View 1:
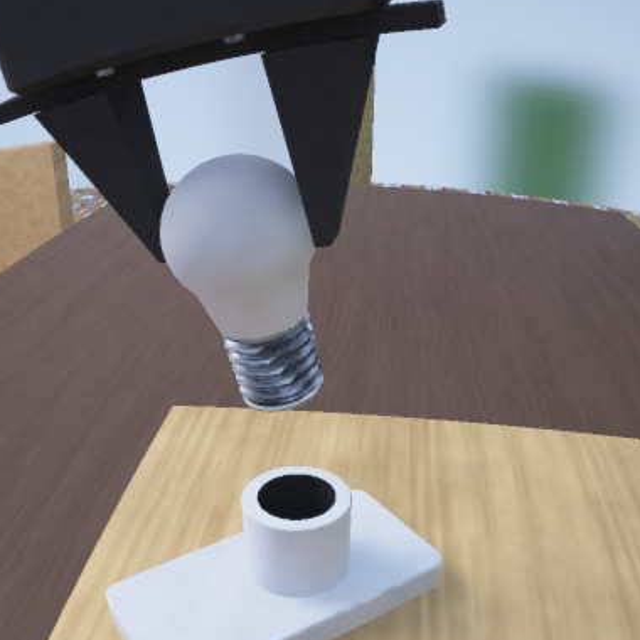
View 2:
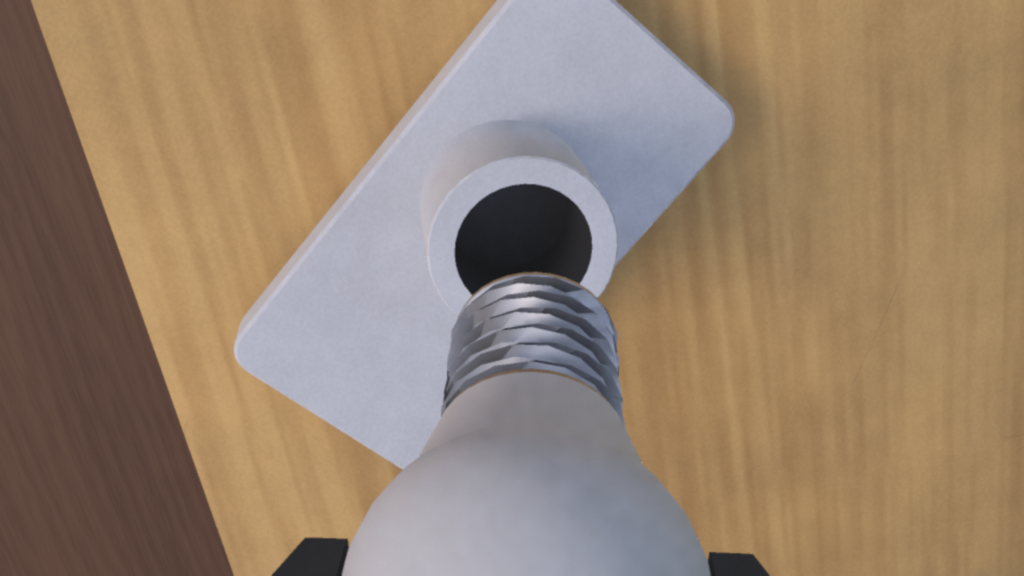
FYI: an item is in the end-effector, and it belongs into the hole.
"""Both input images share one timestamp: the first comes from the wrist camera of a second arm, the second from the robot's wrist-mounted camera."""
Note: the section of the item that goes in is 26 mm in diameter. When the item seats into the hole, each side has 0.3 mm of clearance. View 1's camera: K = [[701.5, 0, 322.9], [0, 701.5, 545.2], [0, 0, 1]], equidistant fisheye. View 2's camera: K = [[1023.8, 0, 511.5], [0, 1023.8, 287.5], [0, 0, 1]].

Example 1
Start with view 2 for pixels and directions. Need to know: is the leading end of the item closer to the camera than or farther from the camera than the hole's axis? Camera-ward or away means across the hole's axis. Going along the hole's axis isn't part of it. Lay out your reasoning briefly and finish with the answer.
View 2: leading end at (534, 338), hole at (523, 250)
View 1: leading end at (283, 389), hole at (296, 495)
Let g be the gap along the axis, d the offset away from view 2's camera, and s the offset to the right in view 2
s ≈ -3.5 mm
In view 2 it looks 13.3 mm out along the axis: 0.37 g + 0.93 d + 0.02 s = 13.3
In view 1 it looks 32.8 mm out along the axis: 0.81 g - 0.59 d + 0.01 s = 32.8
Solving: g = 39.5 mm, d = -1.4 mm
Answer: closer
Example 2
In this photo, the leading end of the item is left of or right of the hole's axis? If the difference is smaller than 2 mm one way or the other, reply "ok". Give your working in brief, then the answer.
Leading end at (534, 338), hole at (523, 250)
Gap along the axis ≈ 39.4 mm
Pushed straight in, it lands at (504, 250)
Its miss has a component of 18.5 px left
Scale that way ≈ 5.24 px/mm
Offset = 18.5 / 5.24 = 3.5 mm
Answer: left
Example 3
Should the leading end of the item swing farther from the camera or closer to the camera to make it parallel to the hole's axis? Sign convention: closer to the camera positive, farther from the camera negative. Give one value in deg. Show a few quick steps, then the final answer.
Leading end at (534, 338)
30 mm back along its center line: (530, 470)
If it were straight, that would be at (568, 437)
The difference has a component of 20.7 px farther from the camera
At about 6.56 px/mm, that's 20.7 / 6.56 = 3.2 mm
Its back end leans asin(3.2 / 30) = 6° that way, so its leading end points closer to the camera
Answer: -6
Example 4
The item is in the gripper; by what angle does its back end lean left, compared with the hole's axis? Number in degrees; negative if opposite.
+12
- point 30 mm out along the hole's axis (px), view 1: (295, 417)
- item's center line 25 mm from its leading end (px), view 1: (263, 318)
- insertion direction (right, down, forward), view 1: [-0.01, 0.77, 0.64]
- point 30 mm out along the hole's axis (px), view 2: (548, 314)
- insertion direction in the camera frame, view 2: [-0.13, -0.38, 0.92]
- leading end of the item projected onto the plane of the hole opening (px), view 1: (286, 493)
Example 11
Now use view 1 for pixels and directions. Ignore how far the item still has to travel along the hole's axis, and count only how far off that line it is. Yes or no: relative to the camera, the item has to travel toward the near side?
Yes
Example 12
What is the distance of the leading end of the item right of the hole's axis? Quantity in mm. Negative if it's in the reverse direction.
-3.5
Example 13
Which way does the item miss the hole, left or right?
left
